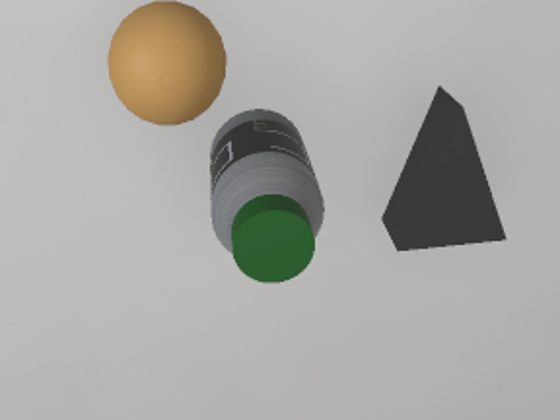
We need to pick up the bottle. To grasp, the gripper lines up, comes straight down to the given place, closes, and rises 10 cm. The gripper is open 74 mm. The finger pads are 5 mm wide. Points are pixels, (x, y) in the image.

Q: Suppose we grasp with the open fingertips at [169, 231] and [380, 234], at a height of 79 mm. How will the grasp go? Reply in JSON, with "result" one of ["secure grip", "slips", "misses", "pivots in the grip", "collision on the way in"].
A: {"result": "secure grip"}
